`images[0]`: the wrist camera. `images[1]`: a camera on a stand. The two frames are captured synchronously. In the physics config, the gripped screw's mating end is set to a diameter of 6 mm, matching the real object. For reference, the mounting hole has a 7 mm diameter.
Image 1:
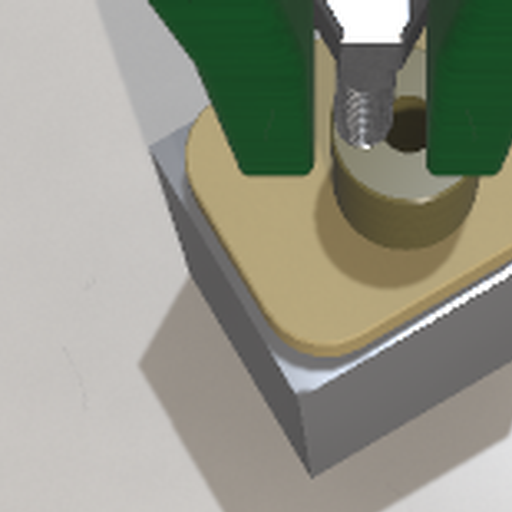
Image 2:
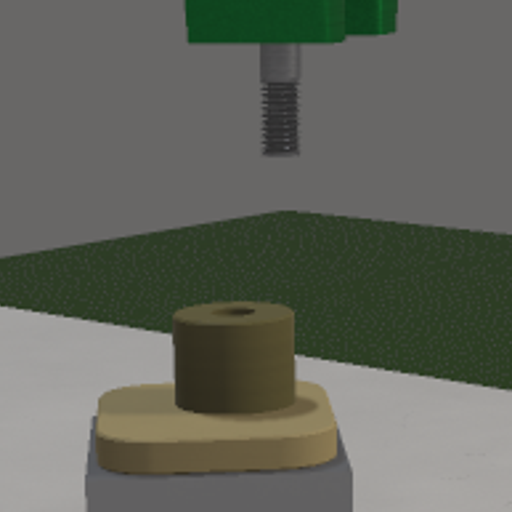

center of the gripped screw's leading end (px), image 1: (362, 120)
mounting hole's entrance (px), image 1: (408, 124)
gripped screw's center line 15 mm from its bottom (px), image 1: (368, 38)
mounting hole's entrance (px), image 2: (232, 312)
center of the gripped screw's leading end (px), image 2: (281, 155)
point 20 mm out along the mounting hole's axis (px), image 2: (228, 180)
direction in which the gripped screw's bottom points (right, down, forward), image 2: [0.01, 0.97, 0.24]
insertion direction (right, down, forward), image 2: [0.03, 0.96, 0.27]
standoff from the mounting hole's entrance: 24.7 mm
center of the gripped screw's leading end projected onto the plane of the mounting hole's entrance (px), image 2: (285, 322)
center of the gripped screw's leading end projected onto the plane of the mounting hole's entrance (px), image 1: (363, 223)
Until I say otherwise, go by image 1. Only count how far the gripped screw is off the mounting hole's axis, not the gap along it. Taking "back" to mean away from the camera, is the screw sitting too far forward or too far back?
too far forward
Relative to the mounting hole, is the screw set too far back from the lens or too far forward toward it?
Too far forward toward the lens, 12.0 mm.
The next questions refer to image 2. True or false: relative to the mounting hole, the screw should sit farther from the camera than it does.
True
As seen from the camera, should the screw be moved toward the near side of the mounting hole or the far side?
far
